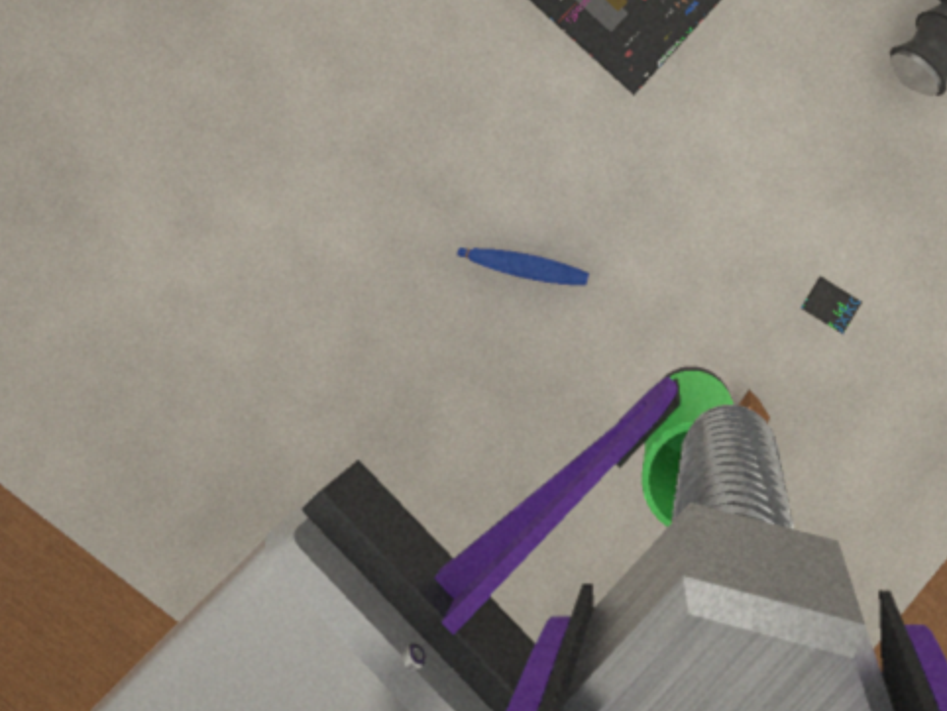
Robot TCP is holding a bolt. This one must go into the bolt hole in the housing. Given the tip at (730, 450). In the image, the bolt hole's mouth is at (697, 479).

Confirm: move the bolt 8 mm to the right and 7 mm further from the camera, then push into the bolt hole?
No. That move goes the wrong way. Swing the bolt's back end 5° to the right, pivoting on its tip. Move the bolt 8 mm to the left and 7 mm further from the camera. Then push it straight in.

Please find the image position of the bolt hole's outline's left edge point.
(649, 486)

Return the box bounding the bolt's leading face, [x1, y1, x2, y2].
[687, 406, 774, 494]

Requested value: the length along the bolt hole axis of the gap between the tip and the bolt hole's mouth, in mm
4

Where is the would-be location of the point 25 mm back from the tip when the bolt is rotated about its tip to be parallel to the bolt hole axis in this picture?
(744, 510)

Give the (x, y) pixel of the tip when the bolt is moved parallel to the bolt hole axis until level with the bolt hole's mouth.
(728, 442)
